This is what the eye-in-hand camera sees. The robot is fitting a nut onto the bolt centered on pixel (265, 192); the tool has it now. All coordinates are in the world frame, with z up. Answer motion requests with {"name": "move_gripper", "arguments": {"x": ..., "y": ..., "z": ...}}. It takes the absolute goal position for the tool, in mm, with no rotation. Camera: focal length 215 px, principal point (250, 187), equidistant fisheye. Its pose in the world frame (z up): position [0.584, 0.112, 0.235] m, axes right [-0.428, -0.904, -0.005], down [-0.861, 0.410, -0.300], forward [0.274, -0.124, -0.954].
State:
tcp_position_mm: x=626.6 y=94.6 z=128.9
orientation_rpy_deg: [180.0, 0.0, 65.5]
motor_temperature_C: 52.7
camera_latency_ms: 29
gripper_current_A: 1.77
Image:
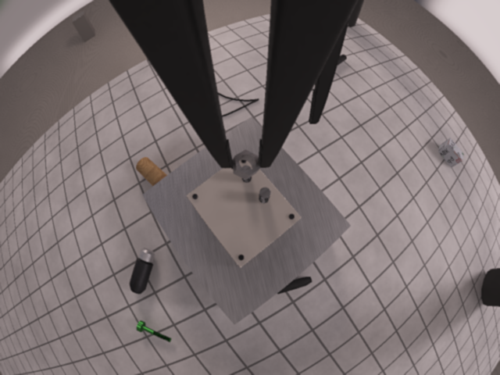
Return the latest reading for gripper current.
1.77 A
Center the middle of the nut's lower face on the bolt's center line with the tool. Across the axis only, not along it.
{"name": "move_gripper", "arguments": {"x": 616.4, "y": 84.5, "z": 128.9}}
